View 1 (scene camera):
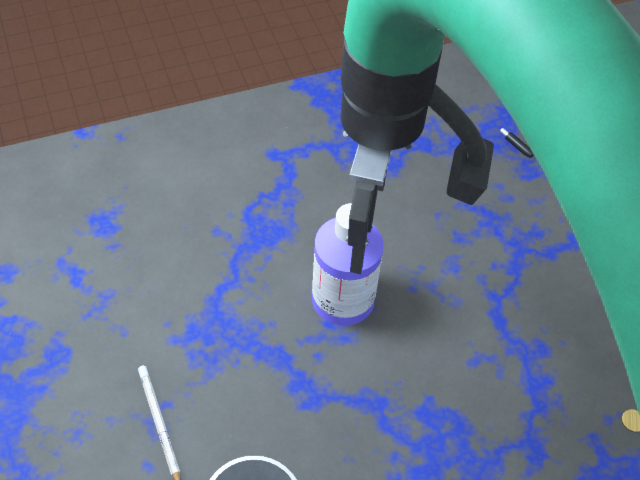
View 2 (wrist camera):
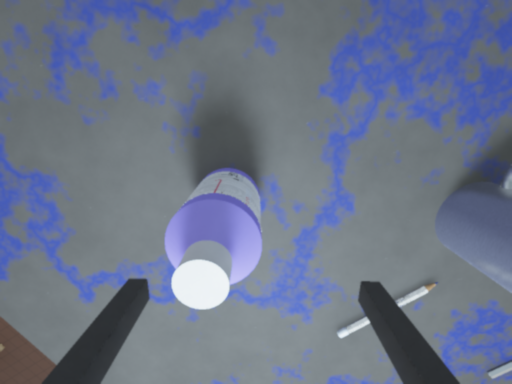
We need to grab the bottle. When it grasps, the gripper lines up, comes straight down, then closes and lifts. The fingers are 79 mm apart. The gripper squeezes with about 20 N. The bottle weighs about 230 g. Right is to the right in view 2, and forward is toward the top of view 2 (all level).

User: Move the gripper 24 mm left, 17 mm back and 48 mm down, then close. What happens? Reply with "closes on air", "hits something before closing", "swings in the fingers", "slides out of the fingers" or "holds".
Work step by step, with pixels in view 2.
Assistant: Open fingertips: [144, 260] and [282, 262]
Their height above the table: 112 mm
Way in: clear.
The fingers overlap it by 22 mm from their tips.
Width at the pads: 28 mm
Once gripped, the pads press on it about 20° from head-on.
Weight: about 230 g
Center of mass: [221, 221], 0 mm horizontally from the middle of where it's gripped
The pads can hold that.
Answer: holds

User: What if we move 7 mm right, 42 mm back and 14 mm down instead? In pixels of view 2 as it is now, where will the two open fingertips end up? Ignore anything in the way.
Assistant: [185, 345] and [353, 347]

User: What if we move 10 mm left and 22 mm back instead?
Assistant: [130, 335] and [328, 337]

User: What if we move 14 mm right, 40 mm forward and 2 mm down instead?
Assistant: [177, 183] and [412, 186]

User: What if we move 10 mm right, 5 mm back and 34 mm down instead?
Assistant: [195, 254] and [351, 256]
